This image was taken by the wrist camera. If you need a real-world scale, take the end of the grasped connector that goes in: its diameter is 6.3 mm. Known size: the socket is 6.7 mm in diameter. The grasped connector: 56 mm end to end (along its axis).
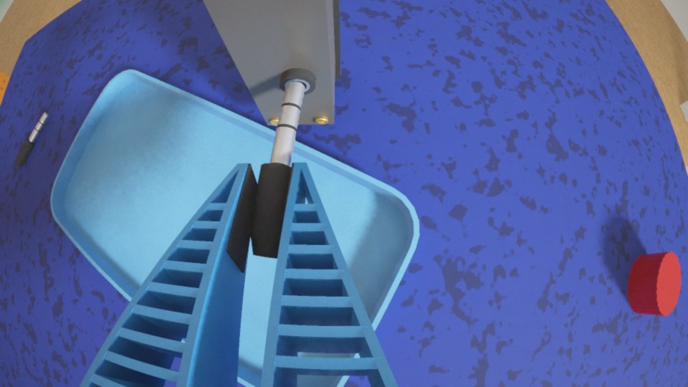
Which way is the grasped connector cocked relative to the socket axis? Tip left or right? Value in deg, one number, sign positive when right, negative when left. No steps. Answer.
7
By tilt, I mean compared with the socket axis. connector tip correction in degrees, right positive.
-7
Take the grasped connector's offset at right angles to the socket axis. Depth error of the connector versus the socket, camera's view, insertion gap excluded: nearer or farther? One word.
nearer
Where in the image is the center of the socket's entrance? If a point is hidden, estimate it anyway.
x=297, y=86
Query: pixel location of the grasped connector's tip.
x=296, y=84
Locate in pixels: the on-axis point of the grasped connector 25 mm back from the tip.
x=281, y=153
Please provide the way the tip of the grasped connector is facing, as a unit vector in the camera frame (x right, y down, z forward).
[0.12, -0.97, 0.21]
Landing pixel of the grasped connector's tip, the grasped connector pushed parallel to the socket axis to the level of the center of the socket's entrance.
x=296, y=79
